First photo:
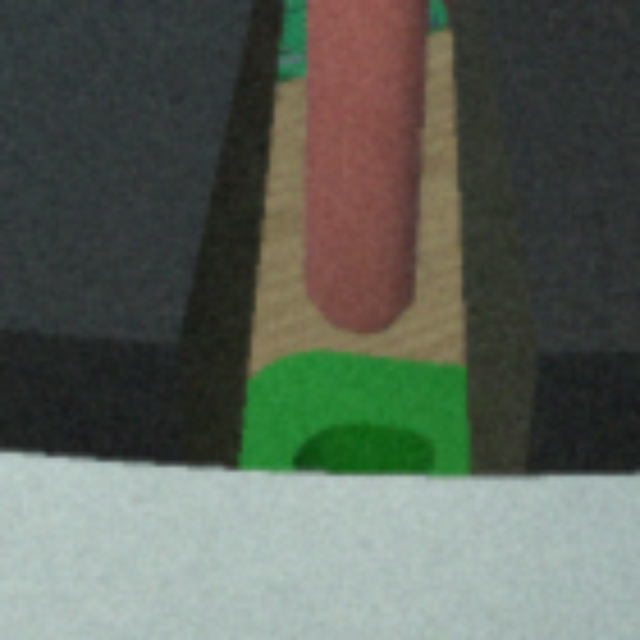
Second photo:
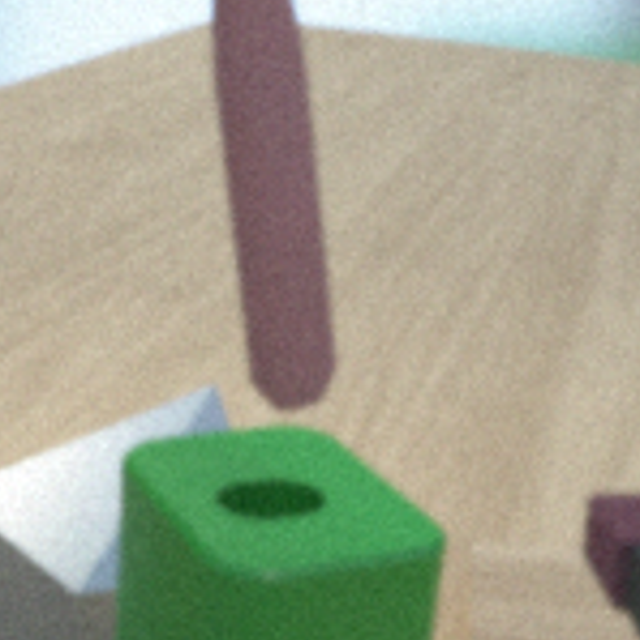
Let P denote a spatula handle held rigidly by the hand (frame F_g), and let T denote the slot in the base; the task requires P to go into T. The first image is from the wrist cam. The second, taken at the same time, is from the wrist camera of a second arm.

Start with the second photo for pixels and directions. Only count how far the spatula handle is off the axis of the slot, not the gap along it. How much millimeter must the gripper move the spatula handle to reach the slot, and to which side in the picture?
2.3 mm to the left
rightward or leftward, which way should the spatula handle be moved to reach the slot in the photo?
leftward
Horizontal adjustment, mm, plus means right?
-2.3 mm
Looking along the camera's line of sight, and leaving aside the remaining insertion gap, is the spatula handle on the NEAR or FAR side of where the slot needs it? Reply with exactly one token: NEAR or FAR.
NEAR
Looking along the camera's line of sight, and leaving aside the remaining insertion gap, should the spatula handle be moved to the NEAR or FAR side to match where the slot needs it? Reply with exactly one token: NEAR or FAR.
FAR
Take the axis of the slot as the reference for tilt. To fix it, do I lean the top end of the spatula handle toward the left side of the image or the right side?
Right side
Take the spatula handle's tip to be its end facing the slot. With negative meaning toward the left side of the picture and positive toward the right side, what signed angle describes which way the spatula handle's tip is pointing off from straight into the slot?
+10°
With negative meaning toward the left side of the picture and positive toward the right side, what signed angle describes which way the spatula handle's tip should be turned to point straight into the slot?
-10°
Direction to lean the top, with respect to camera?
Away from the camera.
